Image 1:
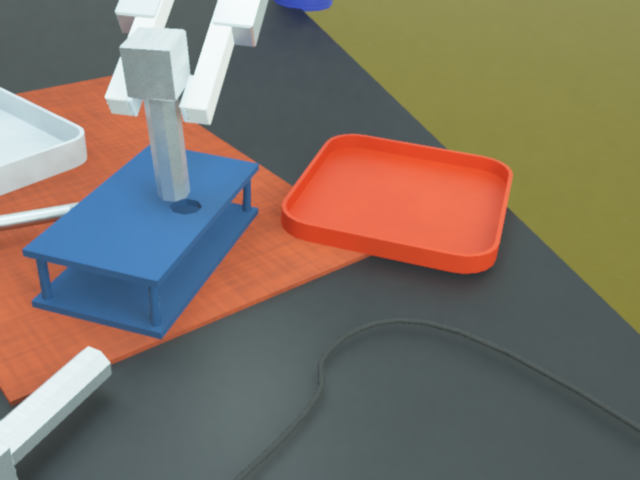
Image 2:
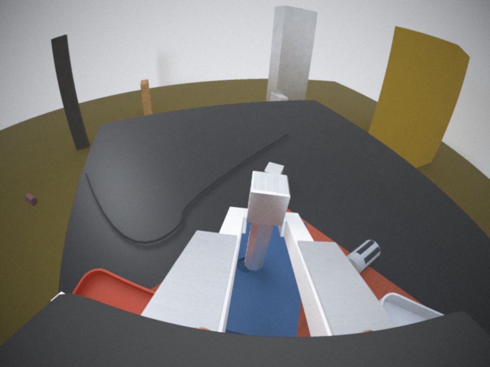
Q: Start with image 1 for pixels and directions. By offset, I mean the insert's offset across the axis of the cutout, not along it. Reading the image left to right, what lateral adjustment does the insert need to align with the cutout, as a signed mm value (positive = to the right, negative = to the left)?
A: +5.7 mm
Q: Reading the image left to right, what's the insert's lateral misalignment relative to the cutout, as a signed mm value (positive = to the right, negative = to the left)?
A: -5.7 mm
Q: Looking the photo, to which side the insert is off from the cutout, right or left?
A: Left
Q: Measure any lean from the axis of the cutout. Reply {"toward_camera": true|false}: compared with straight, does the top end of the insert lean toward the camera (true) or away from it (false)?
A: {"toward_camera": true}
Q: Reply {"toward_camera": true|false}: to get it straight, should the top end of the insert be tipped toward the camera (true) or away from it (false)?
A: {"toward_camera": false}
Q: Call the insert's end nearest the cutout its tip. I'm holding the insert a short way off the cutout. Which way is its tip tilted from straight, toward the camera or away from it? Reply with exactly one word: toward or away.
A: away
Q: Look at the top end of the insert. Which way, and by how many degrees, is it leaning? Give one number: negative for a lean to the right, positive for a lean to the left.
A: +4°
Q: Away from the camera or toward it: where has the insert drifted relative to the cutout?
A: Away from it
